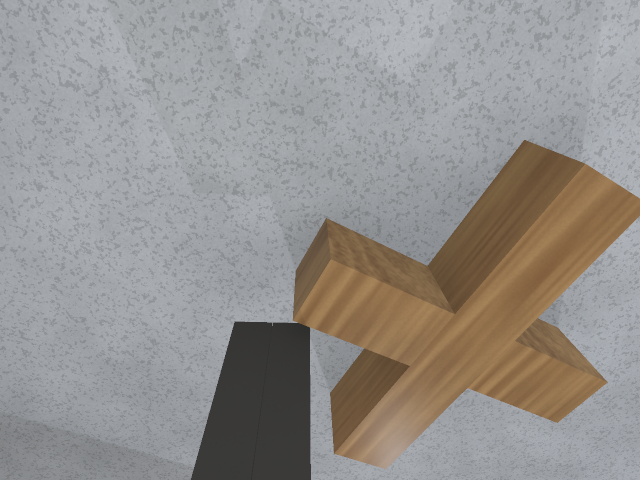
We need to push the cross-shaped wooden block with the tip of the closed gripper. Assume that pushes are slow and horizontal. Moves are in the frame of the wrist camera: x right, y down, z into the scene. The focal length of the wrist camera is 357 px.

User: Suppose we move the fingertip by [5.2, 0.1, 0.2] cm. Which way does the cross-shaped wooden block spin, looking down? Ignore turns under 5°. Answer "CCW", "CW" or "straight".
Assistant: CW
